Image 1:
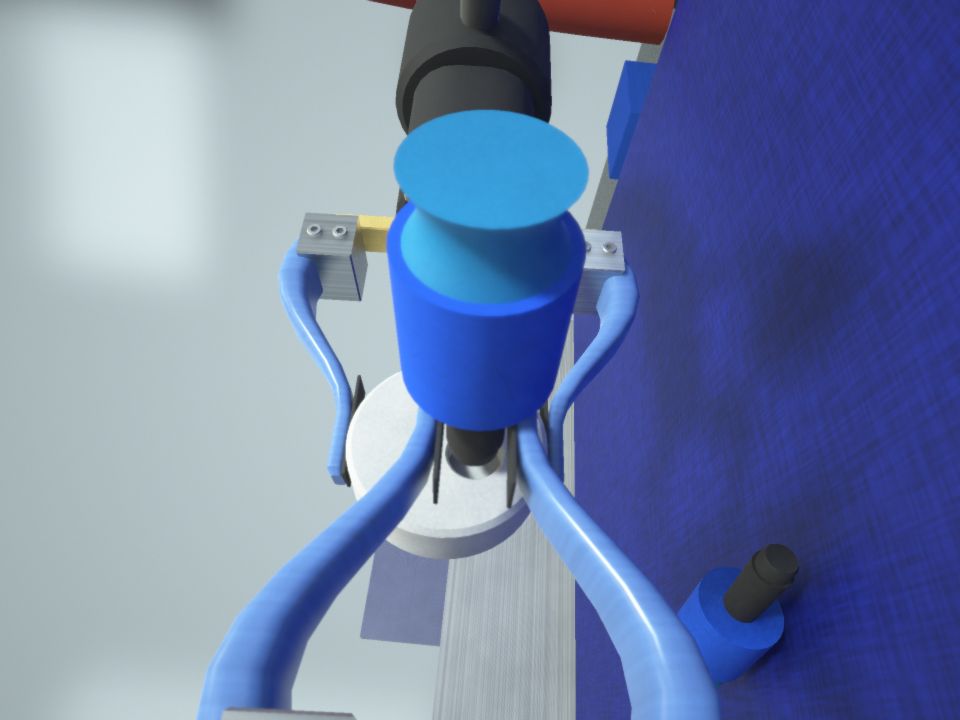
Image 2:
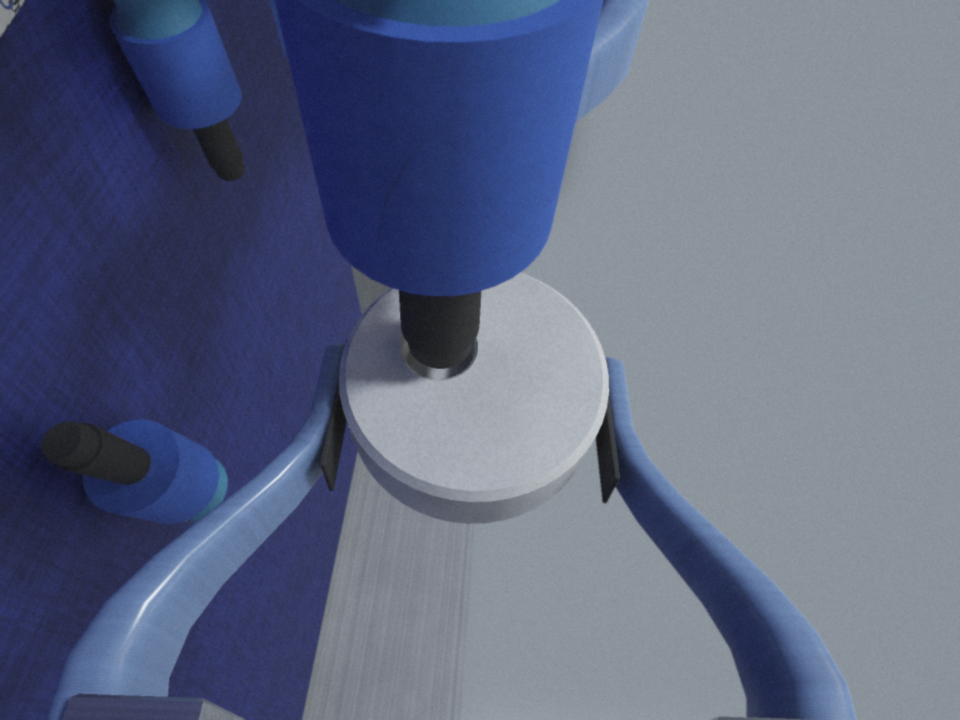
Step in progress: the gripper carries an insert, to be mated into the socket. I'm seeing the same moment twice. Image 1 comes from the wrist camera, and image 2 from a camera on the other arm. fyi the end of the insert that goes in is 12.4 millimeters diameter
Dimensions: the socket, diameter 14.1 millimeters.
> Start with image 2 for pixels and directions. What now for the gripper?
Shift the insert 0.7 mm to the far side. Then push it straight in.
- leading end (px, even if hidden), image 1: (474, 447)
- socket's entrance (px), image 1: (475, 452)
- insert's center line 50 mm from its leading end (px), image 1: (482, 319)
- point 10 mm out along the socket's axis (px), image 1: (476, 432)
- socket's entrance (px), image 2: (439, 346)
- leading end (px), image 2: (440, 344)
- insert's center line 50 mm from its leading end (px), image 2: (440, 122)
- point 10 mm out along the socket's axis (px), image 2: (438, 317)
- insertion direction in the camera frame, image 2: [-0.05, 0.50, 0.86]
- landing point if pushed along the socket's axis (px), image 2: (440, 349)
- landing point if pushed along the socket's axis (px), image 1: (474, 450)
